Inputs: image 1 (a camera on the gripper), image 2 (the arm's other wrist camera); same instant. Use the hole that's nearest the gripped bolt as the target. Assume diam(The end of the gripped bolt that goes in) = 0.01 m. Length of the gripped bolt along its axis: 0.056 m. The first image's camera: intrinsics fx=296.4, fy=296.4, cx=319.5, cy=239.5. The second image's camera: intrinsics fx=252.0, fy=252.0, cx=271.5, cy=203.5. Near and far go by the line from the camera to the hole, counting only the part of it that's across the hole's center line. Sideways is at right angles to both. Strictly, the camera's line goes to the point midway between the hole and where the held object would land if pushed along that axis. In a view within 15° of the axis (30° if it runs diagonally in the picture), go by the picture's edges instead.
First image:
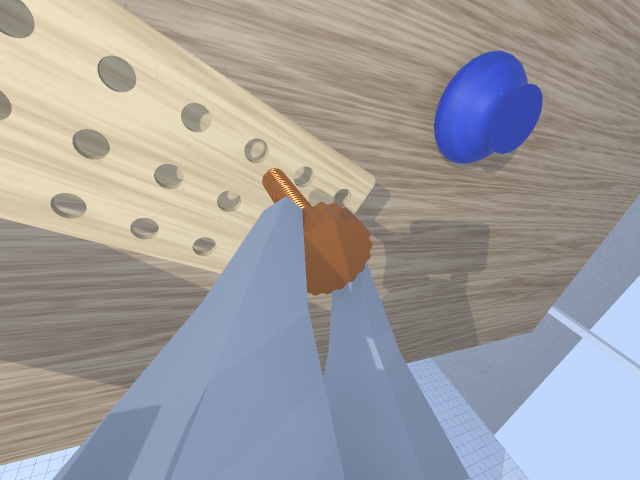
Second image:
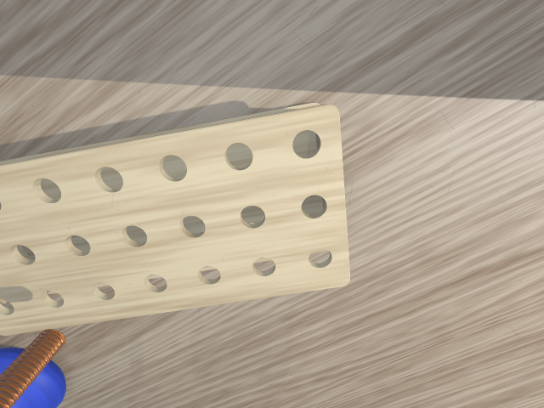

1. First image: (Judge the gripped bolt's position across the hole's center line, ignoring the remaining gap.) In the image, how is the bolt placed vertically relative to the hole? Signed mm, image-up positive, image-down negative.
-3.2 mm
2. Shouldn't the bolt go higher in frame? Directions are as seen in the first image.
Yes
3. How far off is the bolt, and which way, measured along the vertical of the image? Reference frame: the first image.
3.2 mm toward the bottom
